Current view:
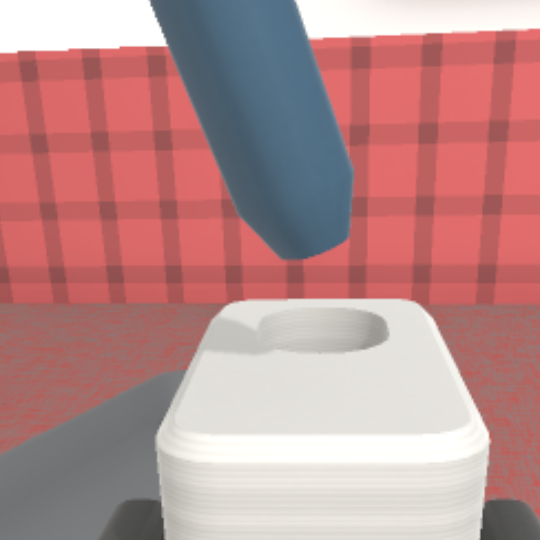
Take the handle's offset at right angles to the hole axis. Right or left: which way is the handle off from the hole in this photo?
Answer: It's off to the left.

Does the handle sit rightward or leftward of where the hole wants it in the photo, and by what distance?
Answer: Leftward, 0.6 mm

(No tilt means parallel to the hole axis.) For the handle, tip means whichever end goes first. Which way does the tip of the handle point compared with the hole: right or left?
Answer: Right

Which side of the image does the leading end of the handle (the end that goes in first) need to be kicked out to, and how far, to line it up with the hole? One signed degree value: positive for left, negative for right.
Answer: 21.3°

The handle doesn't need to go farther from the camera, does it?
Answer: Yes, it does.

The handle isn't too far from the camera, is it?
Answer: No, it isn't.
